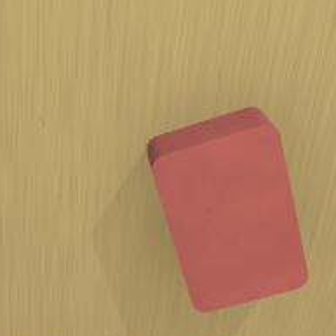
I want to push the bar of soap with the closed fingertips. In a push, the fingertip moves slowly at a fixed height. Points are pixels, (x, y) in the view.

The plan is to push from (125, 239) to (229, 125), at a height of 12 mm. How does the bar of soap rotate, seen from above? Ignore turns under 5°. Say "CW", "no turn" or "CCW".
CW
